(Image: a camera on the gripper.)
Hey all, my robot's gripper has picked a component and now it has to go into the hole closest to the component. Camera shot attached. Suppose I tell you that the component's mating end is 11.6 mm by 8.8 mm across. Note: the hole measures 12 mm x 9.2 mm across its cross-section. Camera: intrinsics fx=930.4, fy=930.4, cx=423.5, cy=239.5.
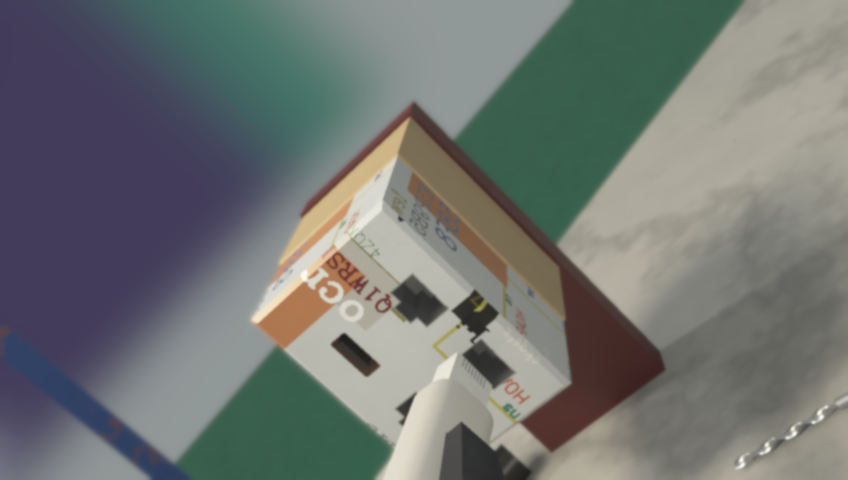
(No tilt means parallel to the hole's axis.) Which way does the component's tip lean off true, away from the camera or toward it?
Toward
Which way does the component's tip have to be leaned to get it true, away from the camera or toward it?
Away
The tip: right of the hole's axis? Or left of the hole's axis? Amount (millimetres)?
5 mm left
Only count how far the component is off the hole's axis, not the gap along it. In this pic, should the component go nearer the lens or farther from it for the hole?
Farther
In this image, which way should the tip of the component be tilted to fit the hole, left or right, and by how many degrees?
Left, 8 degrees
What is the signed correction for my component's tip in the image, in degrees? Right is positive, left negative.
-8°
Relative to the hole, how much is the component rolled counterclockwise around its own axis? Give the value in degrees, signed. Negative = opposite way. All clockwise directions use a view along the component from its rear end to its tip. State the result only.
0
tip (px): [465, 375]
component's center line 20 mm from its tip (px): [449, 425]
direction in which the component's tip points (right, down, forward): [0.21, -0.41, 0.89]
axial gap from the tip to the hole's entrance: 8 mm
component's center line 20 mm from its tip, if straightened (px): [461, 424]
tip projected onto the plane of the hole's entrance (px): [466, 358]
